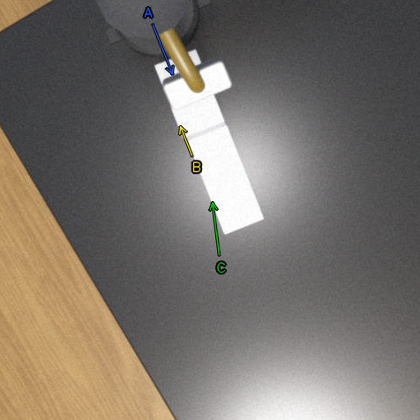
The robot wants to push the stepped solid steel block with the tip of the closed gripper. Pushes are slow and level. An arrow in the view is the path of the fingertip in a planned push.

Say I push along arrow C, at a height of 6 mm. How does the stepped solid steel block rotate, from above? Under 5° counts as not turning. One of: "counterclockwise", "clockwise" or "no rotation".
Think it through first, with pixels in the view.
The push goes from (219, 255) to (212, 202).
In the view, it goes mostly up.
The center of mass is at (200, 116).
The push's line passes through the center of mass.
Pushing up, through the center of mass, slides it with almost no turn.
Answer: no rotation
